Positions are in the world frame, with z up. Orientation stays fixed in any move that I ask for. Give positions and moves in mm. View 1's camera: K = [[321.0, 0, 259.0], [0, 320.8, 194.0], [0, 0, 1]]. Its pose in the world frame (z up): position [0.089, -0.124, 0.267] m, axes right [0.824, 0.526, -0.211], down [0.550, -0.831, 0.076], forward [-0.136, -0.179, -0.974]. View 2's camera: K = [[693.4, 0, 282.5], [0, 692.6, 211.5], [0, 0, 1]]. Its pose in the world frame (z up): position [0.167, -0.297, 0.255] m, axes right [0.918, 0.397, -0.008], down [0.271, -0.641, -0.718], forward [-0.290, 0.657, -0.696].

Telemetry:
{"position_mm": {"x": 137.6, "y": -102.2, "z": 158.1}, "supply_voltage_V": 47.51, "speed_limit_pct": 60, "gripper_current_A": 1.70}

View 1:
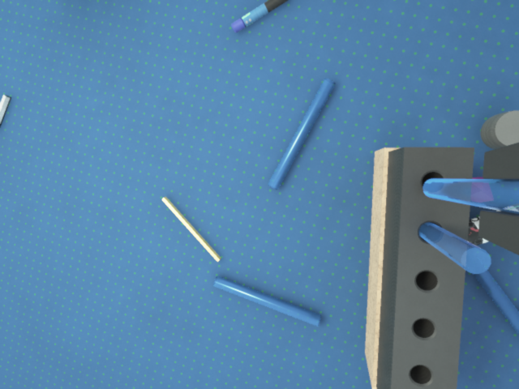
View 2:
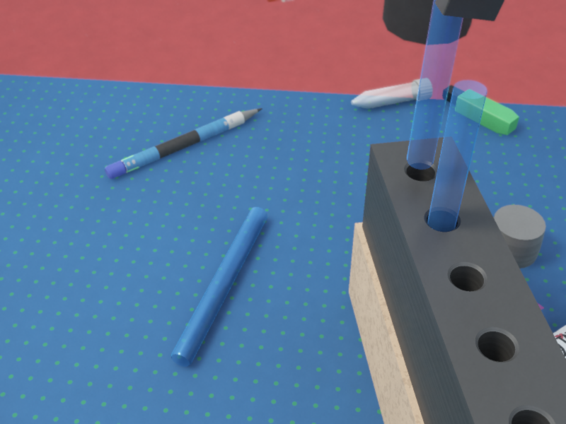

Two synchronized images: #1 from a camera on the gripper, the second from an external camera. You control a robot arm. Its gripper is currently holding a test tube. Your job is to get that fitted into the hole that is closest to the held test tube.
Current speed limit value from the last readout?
60%
